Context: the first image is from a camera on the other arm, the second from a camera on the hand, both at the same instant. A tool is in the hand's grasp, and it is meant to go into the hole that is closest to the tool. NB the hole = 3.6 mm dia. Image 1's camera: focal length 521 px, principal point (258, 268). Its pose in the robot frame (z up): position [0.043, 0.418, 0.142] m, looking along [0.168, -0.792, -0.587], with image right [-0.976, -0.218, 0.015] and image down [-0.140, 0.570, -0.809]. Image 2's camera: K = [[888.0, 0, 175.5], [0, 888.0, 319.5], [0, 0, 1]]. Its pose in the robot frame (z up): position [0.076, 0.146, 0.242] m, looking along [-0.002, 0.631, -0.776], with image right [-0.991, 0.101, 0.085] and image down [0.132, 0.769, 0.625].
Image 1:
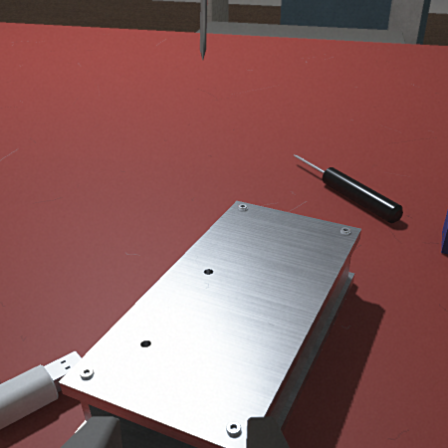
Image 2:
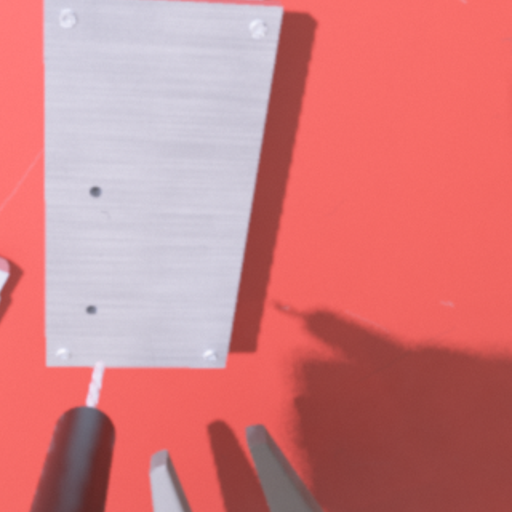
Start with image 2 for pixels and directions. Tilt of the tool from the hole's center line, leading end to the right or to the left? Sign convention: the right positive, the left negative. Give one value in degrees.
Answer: +5.2

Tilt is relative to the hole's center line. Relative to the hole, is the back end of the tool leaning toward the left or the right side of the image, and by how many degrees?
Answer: Toward the left side, 5.2 degrees

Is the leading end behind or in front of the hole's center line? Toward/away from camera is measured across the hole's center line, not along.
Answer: in front

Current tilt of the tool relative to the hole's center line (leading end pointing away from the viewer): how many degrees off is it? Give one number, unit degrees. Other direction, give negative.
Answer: +20.4

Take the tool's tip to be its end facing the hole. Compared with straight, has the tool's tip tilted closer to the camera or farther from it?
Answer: Farther from the camera.
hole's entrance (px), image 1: (208, 271)
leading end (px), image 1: (202, 60)
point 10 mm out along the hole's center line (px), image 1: (207, 249)
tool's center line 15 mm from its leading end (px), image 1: (203, 3)
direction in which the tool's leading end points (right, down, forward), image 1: [-0.05, 0.96, 0.26]
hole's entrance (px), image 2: (95, 191)
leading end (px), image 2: (101, 360)
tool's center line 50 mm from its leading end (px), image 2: (75, 476)
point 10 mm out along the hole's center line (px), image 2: (96, 211)
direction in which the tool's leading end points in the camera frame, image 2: [0.00, -0.32, 0.95]
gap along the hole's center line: 74 mm
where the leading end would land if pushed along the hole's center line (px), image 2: (96, 182)
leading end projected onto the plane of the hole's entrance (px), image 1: (212, 267)

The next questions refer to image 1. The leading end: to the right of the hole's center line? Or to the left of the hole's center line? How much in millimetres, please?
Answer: right, 1 mm

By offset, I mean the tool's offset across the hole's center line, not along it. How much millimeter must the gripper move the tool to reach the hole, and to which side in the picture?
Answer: 1 mm to the left
